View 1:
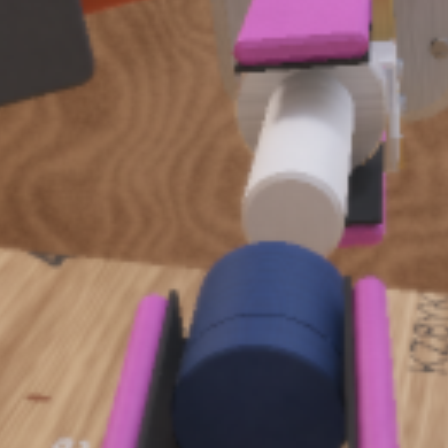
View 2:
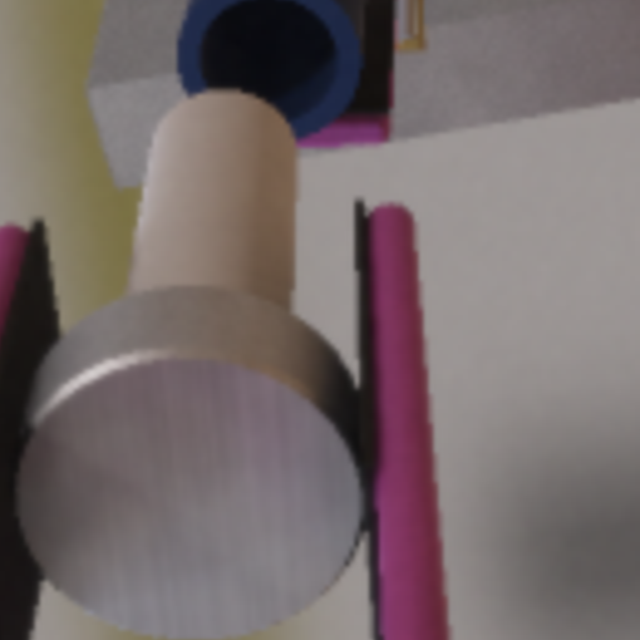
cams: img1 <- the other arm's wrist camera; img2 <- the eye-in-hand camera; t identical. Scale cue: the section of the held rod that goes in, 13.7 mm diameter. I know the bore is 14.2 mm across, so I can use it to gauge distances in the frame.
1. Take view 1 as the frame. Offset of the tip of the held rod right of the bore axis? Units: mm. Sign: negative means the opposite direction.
+0.5

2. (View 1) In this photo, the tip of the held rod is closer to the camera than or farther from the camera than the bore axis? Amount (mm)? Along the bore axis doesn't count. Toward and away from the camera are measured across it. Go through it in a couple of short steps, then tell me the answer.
View 1: tip at x=292, y=222, bore at x=275, y=311
View 2: tip at x=224, y=153, bore at x=268, y=60
Let g be the gap along the axis, d the offset away from view 1's camera, and s the offset to the right in view 1
s ≈ 0.5 mm
In view 1 it looks 11.8 mm out along the axis: 0.49 g - 0.87 d = 11.8
In view 2 it looks -2.5 mm across the axis (right is positive): 0.89 d + 0.46 s = -2.5
Solving: g = 18.6 mm, d = -3.1 mm
Final answer: Closer, 3.1 mm

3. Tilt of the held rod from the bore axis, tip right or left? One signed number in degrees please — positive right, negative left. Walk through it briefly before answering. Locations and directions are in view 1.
Tip at x=292, y=222
50 mm back along its center line: x=312, y=103
If it were straight, that would be at x=310, y=89
The difference has a component of 3.9 px right
At about 6.13 px/mm, that's 3.9 / 6.13 = 0.6 mm
Its tail end leans asin(0.6 / 50) = 1° that way, so its tip points left
Final answer: -1

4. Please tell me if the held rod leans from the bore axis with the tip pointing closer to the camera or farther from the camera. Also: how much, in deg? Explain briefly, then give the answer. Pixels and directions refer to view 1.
Tip at x=292, y=222
50 mm back along its center line: x=312, y=103
If it were straight, that would be at x=310, y=89
The difference has a component of 12.9 px farther from the camera
At about 5.78 px/mm, that's 12.9 / 5.78 = 2.2 mm
Its tail end leans asin(2.2 / 50) = 3° that way, so its tip points closer to the camera
Final answer: Closer, 3 degrees
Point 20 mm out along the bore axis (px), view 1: x=285, y=237
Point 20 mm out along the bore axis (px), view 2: x=252, y=147
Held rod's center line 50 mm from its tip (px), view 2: x=192, y=463
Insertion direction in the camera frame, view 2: [0.06, -0.46, 0.89]
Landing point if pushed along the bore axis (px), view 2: x=241, y=72
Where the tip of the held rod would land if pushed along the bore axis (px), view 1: x=282, y=289
